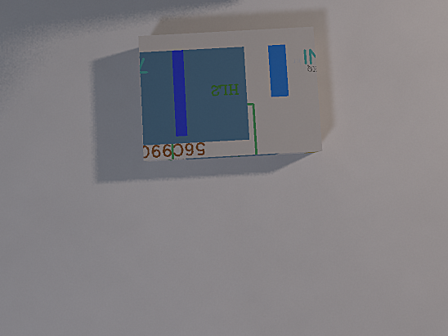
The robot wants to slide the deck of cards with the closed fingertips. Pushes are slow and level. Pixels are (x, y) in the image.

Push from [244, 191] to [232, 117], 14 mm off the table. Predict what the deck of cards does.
It slides along with almost no turn.
